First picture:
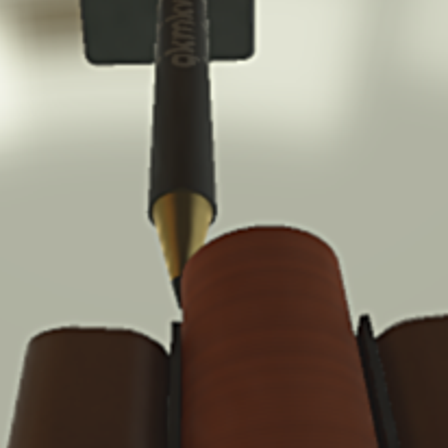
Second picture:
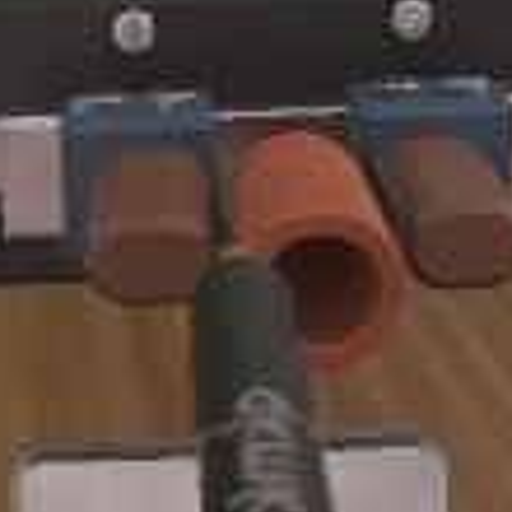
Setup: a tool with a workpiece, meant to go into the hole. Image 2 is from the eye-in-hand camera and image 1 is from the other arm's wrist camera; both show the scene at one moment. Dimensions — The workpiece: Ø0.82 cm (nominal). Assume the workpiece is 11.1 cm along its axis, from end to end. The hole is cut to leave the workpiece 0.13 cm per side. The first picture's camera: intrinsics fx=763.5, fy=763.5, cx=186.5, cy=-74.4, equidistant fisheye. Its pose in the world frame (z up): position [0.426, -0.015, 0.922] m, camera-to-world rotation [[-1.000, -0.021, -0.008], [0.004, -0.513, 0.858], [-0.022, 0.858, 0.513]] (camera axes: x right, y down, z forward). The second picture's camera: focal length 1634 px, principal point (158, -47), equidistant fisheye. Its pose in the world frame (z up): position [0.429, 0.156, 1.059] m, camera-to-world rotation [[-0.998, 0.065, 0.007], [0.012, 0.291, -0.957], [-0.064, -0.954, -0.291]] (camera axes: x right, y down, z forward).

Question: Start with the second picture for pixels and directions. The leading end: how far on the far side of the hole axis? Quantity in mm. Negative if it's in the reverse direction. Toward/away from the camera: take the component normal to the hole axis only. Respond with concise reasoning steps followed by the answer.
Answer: The second picture: leading end at (234, 242), hole at (321, 292)
The first picture: leading end at (182, 308), hole at (261, 277)
Let g be the gap along the axis, d the offset away from the second picture's camera, and s the offset to the right in the second picture
s ≈ -6.6 mm
In the second picture it looks -6.5 mm out along the axis: 0.35 g + 0.94 d + 0.06 s = -6.5
In the first picture it looks -2.5 mm out along the axis: 0.74 g + 0.64 d - 0.21 s = -2.5
Solving: g = 0.5 mm, d = -6.7 mm
Answer: -6.7
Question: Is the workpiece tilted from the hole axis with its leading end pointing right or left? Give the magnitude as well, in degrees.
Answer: right, 1°
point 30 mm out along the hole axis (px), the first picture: (243, 107)
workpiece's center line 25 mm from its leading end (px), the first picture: (182, 153)
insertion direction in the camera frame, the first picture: [0.00, 0.36, -0.93]
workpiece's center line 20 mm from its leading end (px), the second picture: (245, 332)
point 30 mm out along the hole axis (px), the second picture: (361, 427)
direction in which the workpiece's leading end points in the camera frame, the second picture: [0.00, -0.18, 0.98]
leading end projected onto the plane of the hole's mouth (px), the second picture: (233, 240)
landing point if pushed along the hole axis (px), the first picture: (182, 312)
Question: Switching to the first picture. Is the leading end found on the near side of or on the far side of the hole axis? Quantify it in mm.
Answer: far side, 4.9 mm
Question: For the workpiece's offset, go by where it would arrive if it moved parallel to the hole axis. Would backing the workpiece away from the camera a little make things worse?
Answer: Yes
